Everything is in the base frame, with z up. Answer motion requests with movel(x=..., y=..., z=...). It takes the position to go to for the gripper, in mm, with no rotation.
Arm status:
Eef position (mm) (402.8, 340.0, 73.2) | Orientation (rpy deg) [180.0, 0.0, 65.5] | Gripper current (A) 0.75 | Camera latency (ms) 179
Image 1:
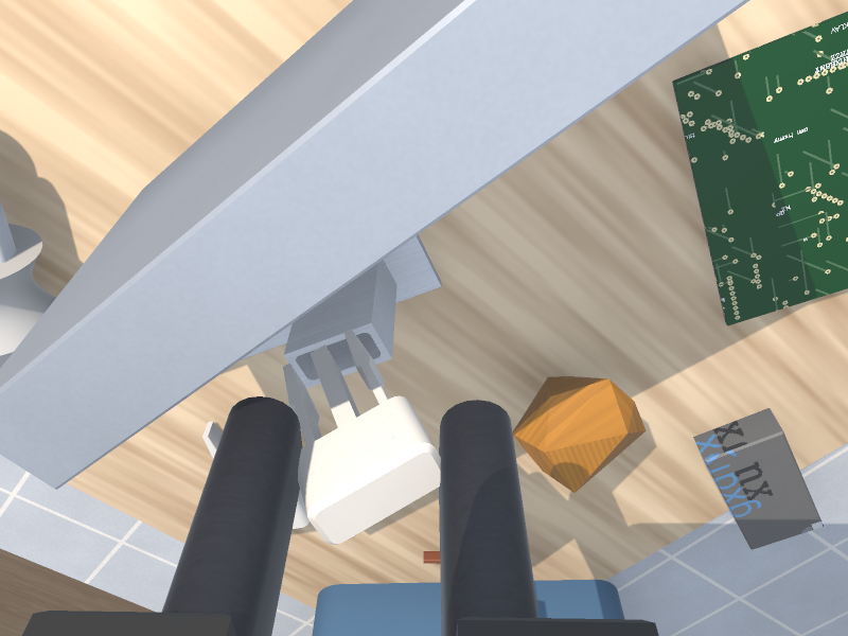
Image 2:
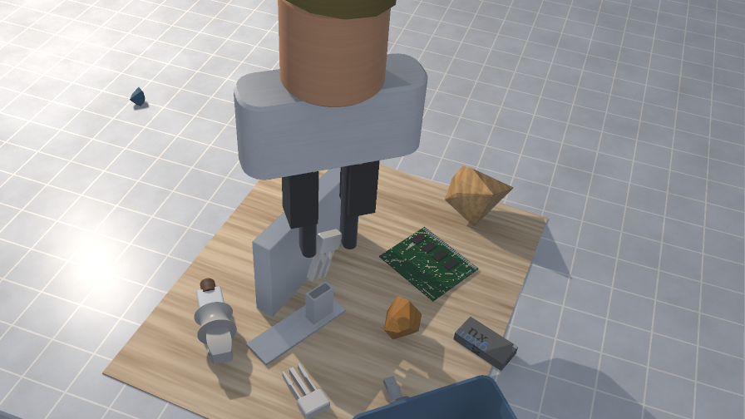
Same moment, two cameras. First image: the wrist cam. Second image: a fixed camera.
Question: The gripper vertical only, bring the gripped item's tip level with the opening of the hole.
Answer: movel(x=402.8, y=340.0, z=63.2)
